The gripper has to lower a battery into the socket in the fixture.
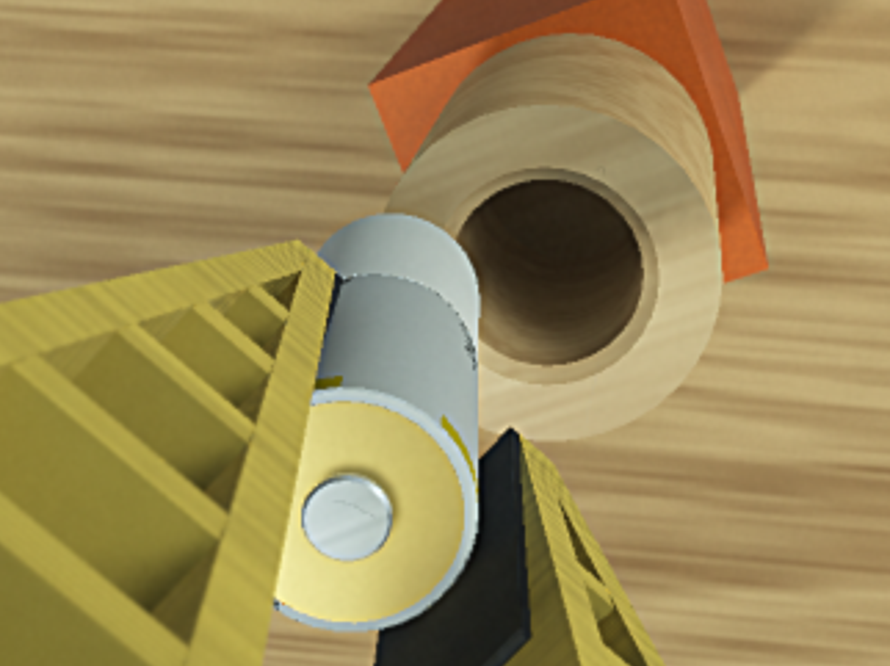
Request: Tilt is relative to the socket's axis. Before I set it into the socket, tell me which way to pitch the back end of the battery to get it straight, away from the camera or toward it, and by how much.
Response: Away from the camera by 5°
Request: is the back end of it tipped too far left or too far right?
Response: right
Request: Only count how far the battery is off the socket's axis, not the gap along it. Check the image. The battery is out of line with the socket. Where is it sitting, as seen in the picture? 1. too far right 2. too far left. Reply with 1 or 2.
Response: 2
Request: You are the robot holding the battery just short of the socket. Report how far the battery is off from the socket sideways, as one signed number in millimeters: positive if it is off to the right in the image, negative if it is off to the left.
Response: -14.4 mm
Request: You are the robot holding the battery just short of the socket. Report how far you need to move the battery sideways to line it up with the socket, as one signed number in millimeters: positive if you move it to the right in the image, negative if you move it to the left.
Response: +14.4 mm
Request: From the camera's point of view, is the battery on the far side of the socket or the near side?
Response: The far side
